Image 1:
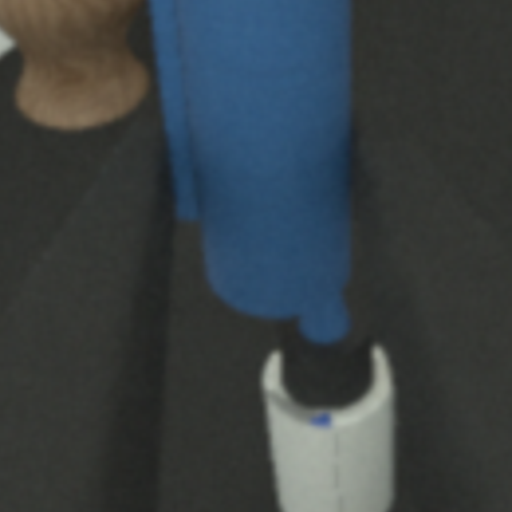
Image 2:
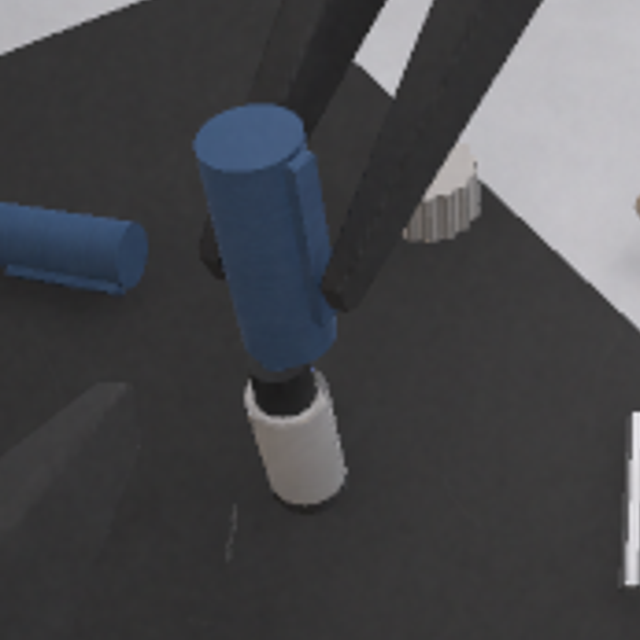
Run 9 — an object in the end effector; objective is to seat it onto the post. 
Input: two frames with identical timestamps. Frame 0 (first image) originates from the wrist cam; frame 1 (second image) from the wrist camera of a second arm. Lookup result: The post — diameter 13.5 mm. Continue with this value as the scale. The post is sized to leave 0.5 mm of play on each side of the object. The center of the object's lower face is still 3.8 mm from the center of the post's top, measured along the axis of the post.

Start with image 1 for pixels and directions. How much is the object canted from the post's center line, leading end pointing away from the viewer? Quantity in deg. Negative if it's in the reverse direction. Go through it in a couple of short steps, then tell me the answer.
If it were straight, the object would be seen about 45° from end-on
It's seen about 43° from end-on
Its top leans 45 - 43 = 2° toward the viewer, so its leading end points away from the viewer
Answer: 2
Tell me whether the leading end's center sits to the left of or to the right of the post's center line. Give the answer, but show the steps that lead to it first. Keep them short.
Leading end at [278, 264], post at [322, 286]
Gap along the axis ≈ 3.8 mm
Pushed straight on, it lands at [280, 284]
Its miss has a component of 41.6 px to the left
Scale that way ≈ 7.85 px/mm
Offset = 41.6 / 7.85 = 5.3 mm
Answer: left
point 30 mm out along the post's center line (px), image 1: [311, 101]
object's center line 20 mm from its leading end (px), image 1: [271, 146]
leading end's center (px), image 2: [290, 332]
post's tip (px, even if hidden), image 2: [271, 335]
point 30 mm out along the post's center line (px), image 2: [244, 224]
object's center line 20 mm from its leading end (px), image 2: [273, 256]
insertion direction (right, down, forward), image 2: [0.00, 0.77, 0.64]
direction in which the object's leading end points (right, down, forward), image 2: [0.01, 0.79, 0.61]
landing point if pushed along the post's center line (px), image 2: [293, 345]
